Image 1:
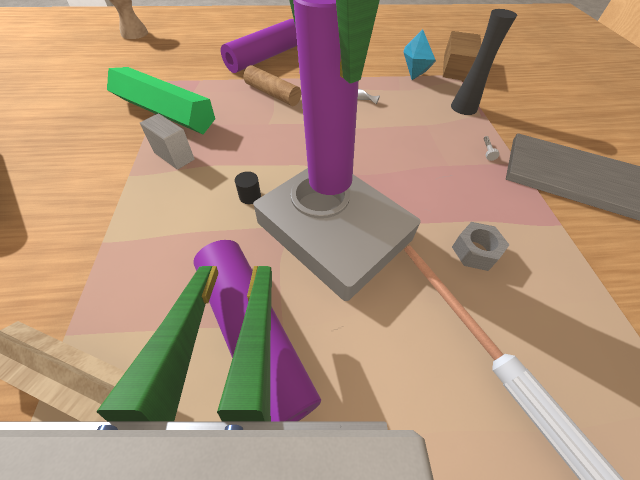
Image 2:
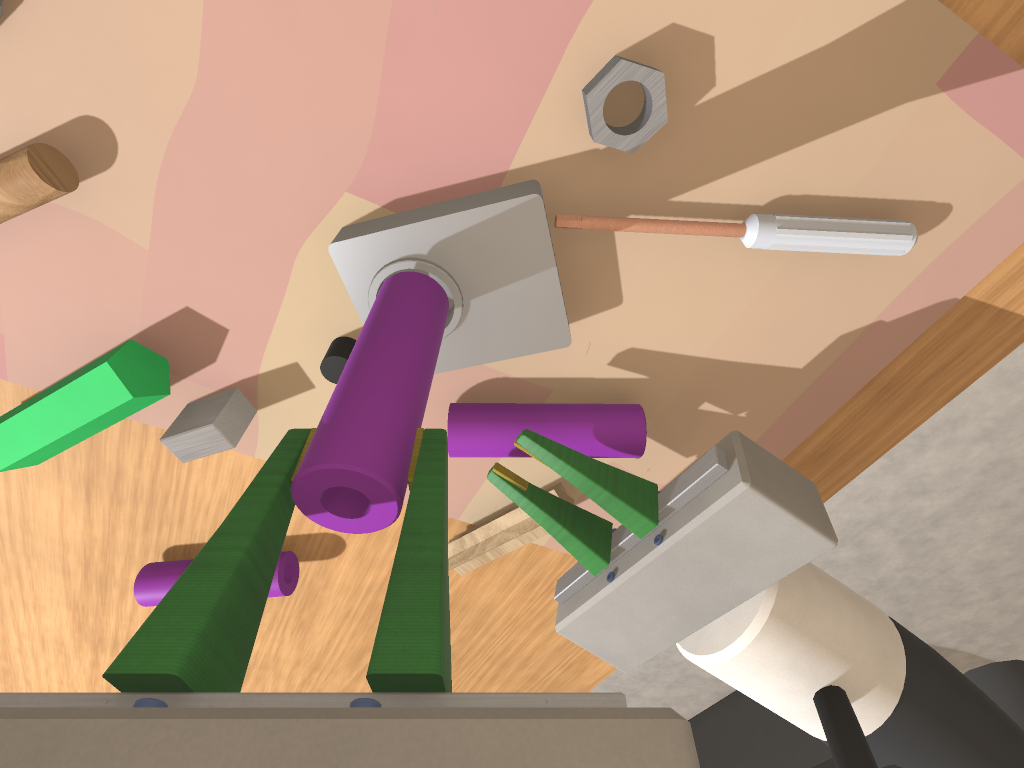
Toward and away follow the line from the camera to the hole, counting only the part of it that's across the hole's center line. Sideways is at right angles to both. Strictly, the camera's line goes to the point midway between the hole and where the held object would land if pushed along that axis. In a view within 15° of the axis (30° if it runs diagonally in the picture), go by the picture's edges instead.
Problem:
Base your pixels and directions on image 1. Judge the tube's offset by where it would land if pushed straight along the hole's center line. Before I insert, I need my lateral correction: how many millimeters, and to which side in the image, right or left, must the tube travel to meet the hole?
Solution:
6.0 mm, left

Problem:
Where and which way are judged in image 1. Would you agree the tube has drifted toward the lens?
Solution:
No

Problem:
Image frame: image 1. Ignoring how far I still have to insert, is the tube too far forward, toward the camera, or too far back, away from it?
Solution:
It's too far back.

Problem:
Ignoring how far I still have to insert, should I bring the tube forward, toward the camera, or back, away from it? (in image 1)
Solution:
I should bring it forward.

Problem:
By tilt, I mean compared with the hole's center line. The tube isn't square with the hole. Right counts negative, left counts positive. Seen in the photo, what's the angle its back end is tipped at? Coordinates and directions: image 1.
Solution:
3.4°
